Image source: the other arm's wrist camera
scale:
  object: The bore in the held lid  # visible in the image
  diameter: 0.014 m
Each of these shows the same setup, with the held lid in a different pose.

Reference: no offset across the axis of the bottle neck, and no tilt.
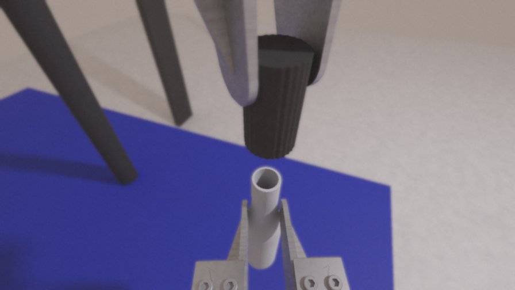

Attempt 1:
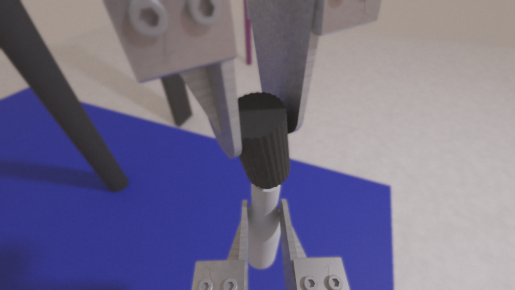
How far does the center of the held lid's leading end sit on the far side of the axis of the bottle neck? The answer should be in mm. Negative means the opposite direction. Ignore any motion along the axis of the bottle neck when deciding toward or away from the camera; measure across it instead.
-0.4

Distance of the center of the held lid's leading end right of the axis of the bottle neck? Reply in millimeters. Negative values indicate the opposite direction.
+0.2

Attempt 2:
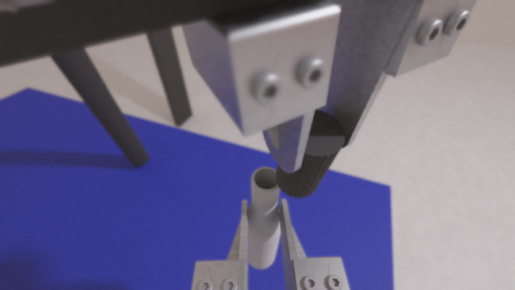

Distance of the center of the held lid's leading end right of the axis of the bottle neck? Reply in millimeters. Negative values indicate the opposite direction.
+12.3
